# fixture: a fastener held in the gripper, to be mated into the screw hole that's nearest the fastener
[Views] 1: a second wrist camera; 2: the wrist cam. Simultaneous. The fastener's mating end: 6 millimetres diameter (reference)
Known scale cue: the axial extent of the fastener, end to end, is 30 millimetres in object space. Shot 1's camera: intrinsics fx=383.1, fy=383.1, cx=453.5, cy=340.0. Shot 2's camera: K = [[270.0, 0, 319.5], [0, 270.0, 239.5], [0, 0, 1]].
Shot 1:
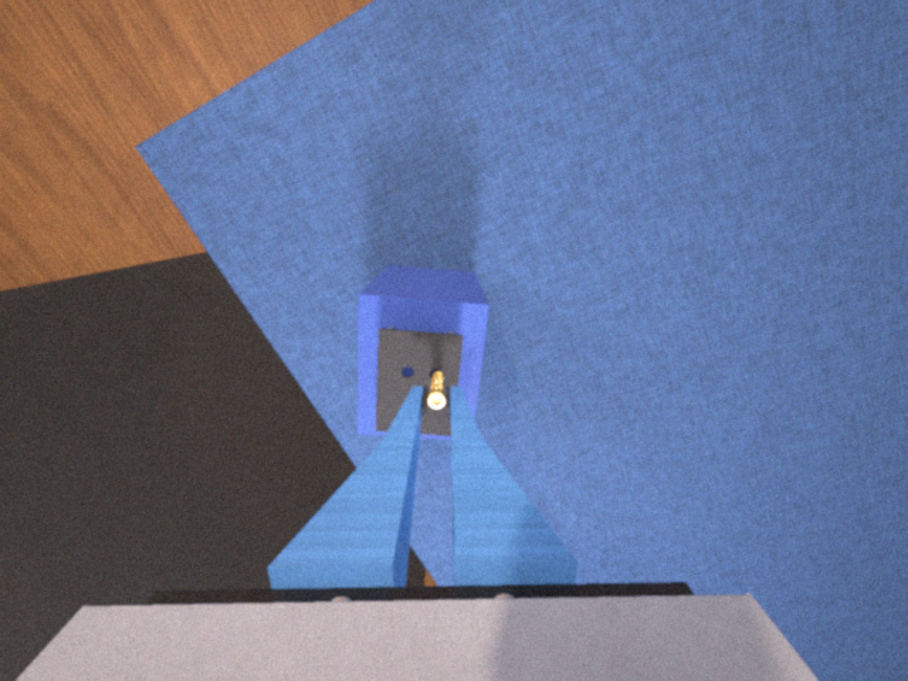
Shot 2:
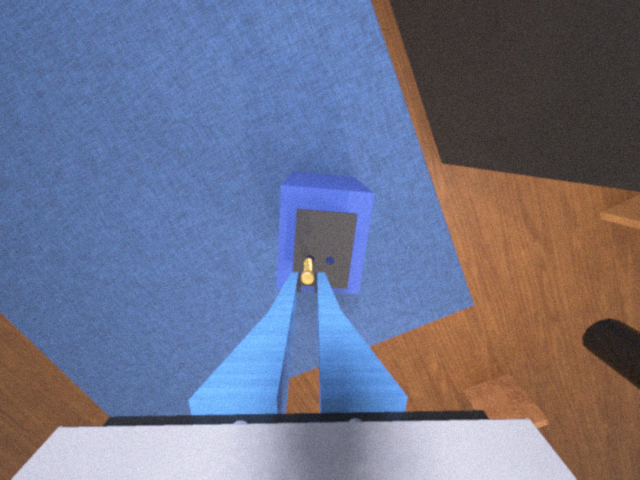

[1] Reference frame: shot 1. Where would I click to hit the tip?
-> (437, 376)
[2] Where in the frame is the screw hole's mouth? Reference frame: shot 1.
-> (435, 374)
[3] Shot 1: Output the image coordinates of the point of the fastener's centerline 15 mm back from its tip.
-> (437, 388)
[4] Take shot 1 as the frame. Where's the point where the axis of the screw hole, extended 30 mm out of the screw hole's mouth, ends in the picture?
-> (434, 399)
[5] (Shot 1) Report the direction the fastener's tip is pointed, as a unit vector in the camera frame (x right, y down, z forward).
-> [-0.02, -0.33, 0.94]
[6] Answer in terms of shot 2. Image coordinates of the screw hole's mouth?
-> (310, 259)
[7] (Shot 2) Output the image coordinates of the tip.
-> (308, 261)
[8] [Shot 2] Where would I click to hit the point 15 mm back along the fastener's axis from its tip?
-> (308, 269)
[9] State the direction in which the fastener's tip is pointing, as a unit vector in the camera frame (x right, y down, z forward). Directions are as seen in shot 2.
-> [-0.02, -0.33, 0.94]
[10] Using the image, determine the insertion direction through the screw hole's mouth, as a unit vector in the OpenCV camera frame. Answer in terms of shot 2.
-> [-0.02, -0.33, 0.94]
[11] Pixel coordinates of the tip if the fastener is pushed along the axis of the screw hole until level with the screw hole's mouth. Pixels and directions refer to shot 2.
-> (308, 259)
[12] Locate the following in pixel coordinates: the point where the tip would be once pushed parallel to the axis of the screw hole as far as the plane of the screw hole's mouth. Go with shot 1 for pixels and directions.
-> (437, 373)
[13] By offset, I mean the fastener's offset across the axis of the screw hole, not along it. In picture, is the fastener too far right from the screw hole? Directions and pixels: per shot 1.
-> Yes
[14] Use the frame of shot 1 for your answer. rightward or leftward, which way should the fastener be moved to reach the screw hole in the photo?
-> leftward
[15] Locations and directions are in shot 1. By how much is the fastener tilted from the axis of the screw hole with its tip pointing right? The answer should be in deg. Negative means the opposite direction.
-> 0.0
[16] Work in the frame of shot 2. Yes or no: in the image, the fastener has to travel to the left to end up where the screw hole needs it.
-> No
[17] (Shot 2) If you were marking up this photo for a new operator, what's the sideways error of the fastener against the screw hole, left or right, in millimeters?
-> Left, 1.2 mm
